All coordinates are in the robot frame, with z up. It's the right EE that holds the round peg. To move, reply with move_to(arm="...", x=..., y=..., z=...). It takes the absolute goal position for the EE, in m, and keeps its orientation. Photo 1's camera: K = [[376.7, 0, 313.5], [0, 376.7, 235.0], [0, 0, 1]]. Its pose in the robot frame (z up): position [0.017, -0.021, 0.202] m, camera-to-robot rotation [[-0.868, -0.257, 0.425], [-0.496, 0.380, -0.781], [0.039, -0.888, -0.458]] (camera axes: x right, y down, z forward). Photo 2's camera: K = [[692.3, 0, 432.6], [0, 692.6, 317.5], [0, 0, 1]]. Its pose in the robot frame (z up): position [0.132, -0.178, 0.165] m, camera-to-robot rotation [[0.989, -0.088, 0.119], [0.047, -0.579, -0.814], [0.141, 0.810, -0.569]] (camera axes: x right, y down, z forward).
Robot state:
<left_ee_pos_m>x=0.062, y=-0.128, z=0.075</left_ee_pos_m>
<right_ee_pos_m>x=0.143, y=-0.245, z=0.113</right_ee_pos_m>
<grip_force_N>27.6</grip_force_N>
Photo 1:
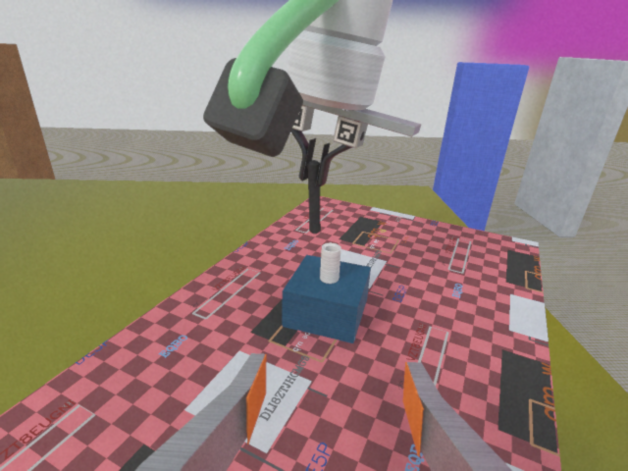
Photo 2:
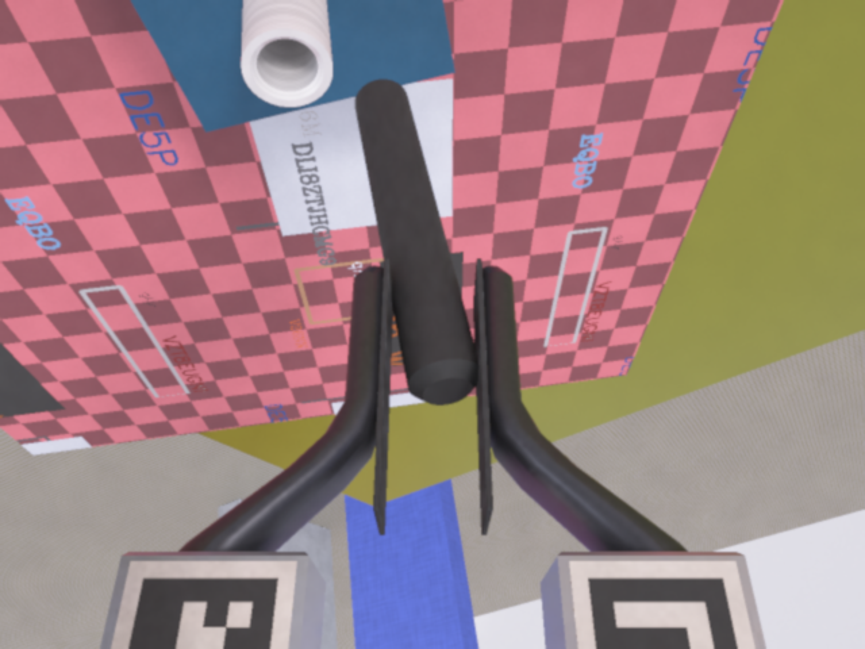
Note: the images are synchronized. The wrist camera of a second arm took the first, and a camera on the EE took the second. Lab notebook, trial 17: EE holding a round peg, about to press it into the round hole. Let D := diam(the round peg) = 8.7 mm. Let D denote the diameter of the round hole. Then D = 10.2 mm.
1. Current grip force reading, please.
27.6 N
